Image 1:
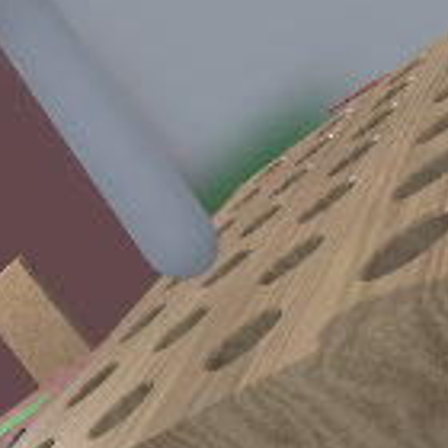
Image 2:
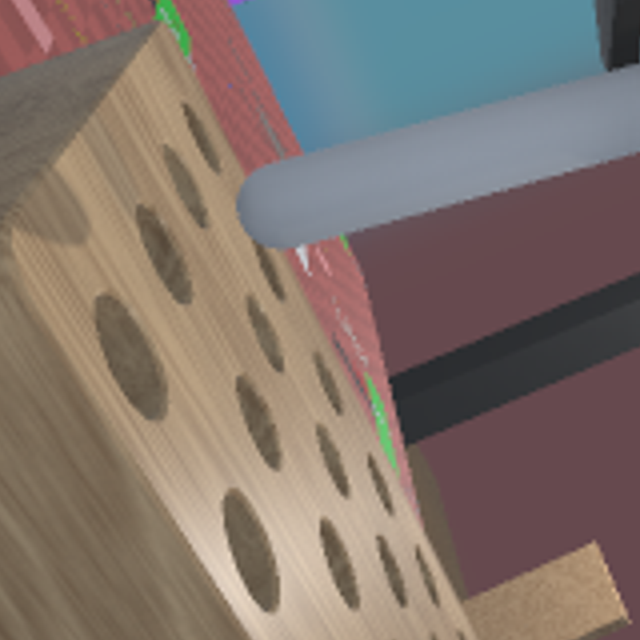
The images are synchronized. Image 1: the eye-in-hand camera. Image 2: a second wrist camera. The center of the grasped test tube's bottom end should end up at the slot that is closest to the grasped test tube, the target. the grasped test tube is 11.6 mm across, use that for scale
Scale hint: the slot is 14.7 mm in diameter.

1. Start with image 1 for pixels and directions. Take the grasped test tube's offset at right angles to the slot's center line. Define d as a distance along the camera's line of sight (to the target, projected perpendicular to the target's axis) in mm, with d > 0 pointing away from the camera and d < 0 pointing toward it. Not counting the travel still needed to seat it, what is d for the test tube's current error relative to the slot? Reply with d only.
-3.3
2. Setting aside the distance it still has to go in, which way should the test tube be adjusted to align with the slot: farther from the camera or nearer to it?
Farther
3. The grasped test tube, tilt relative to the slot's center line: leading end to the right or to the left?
Left
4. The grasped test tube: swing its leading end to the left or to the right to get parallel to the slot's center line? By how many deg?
6° right
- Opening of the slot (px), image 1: (242, 338)
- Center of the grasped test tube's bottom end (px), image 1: (202, 273)
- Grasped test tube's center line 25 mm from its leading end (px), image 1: (108, 138)
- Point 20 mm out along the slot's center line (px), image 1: (154, 236)
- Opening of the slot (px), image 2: (165, 252)
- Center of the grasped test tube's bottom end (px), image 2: (240, 217)
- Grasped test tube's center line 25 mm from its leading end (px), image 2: (423, 167)
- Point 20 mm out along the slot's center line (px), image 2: (306, 197)
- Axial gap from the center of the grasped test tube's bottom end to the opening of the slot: 11.5 mm
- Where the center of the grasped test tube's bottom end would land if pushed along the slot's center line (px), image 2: (155, 250)
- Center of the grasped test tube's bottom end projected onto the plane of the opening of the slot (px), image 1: (256, 334)
